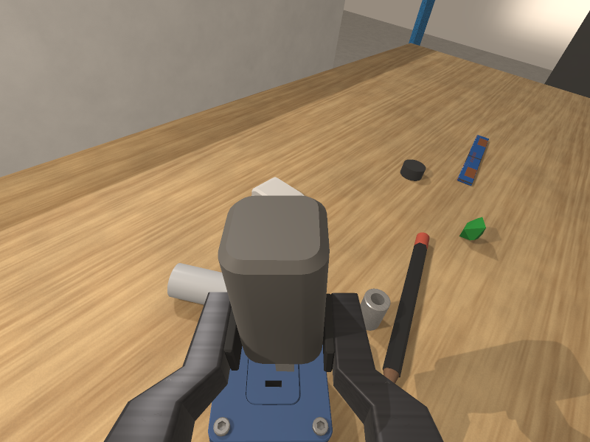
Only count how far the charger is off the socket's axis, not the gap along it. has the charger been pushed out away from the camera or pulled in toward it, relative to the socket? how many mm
pulled in toward the camera, 10.4 mm
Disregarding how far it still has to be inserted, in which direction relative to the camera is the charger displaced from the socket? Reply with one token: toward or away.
toward
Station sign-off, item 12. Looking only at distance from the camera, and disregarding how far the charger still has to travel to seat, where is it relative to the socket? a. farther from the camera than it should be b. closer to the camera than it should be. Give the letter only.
b
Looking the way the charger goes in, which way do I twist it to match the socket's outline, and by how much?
Counterclockwise, 3°
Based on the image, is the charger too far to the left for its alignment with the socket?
No
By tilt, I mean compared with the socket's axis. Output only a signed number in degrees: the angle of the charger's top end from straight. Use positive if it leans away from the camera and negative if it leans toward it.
-2
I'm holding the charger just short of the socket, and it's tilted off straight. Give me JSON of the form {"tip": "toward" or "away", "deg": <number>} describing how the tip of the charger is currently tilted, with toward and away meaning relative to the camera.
{"tip": "away", "deg": 2}
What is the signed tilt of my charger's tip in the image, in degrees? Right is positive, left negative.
8°
